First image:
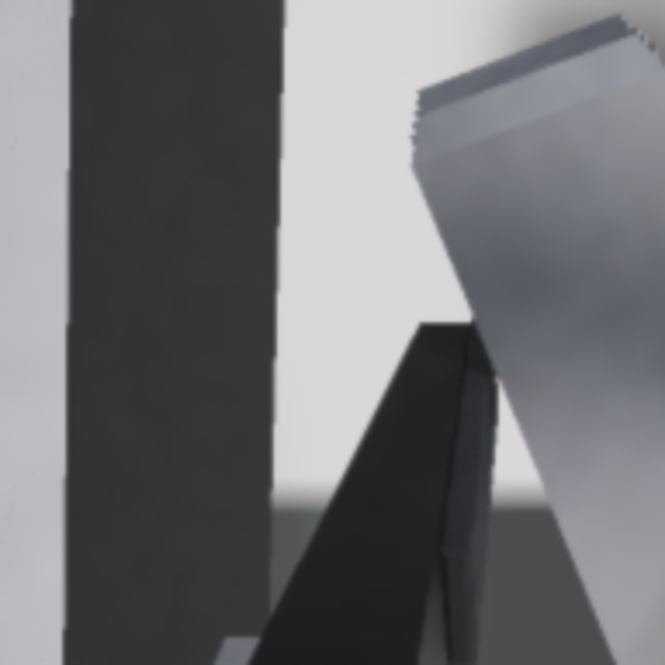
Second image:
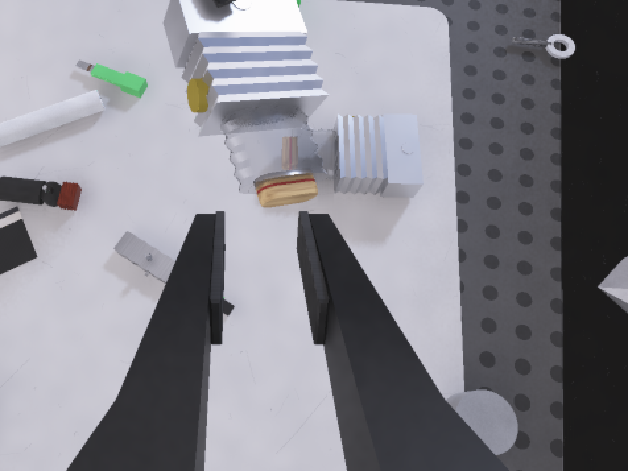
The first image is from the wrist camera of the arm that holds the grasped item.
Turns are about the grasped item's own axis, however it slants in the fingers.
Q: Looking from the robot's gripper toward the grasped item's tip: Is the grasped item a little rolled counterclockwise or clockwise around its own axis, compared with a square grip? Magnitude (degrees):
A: 20 degrees counterclockwise

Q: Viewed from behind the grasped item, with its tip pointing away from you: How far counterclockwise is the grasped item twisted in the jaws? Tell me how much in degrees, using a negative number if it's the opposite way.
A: 20

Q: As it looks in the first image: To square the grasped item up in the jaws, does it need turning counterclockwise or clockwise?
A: clockwise

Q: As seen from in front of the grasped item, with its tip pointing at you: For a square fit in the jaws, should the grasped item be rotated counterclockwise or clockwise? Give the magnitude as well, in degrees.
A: 20 degrees counterclockwise

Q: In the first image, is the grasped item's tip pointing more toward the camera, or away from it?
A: away
